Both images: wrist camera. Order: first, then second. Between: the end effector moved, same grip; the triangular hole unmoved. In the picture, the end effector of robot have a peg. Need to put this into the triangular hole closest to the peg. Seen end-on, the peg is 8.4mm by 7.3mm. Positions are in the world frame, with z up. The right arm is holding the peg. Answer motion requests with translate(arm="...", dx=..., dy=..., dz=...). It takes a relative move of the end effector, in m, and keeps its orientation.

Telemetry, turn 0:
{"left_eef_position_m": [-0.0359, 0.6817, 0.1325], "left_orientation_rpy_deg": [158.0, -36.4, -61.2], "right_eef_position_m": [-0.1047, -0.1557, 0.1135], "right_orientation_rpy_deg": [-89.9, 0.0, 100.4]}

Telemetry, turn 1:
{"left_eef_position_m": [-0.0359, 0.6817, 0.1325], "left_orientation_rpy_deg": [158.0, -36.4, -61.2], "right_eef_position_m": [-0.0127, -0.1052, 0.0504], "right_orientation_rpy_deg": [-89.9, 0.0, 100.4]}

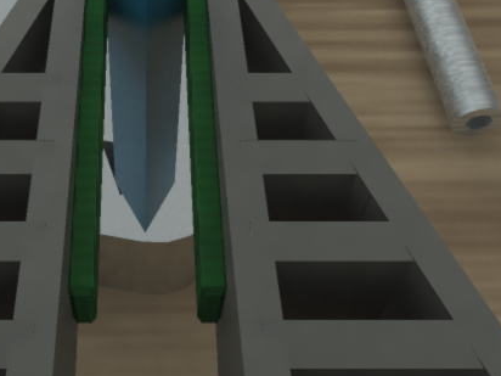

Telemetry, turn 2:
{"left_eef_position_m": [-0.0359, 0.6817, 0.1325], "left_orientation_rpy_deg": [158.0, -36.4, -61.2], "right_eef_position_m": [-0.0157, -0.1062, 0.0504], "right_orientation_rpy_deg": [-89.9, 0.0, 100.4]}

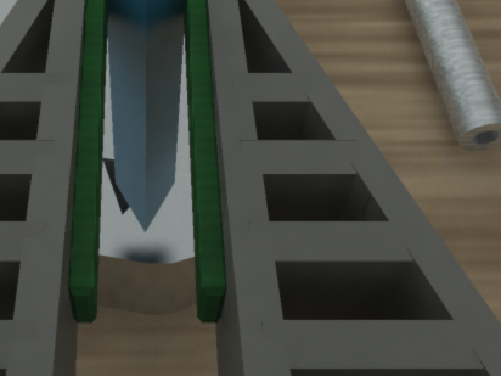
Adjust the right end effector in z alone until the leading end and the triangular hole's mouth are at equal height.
translate(arm="right", dx=0.0000, dy=0.0000, dz=-0.0110)
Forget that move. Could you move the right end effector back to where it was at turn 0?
translate(arm="right", dx=-0.0890, dy=-0.0495, dz=0.0631)
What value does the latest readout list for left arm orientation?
[158.0, -36.4, -61.2]
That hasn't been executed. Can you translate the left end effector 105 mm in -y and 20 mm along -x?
translate(arm="left", dx=-0.0200, dy=-0.1050, dz=0.0000)
